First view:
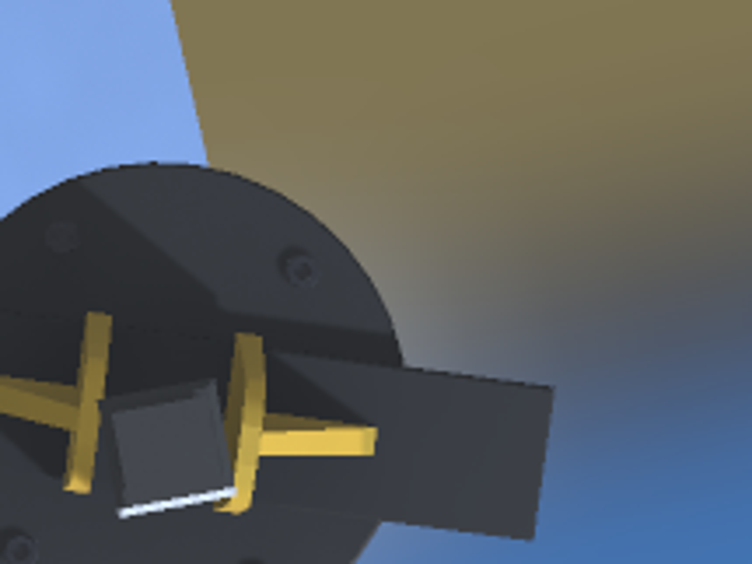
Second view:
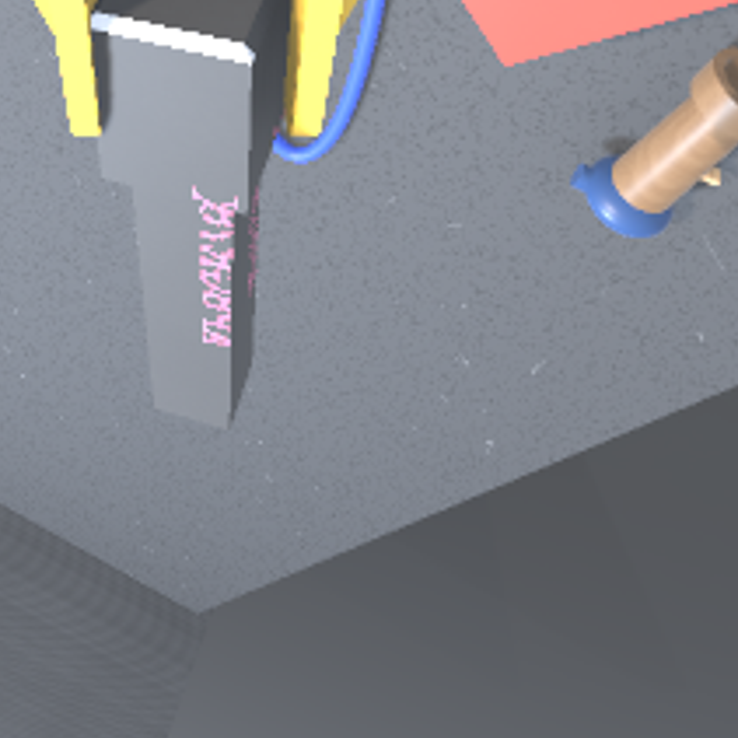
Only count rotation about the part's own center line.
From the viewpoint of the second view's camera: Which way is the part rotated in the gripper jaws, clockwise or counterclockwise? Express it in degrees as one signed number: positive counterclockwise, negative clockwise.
-18
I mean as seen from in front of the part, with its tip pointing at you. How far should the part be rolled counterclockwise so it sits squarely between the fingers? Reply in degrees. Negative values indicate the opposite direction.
-18
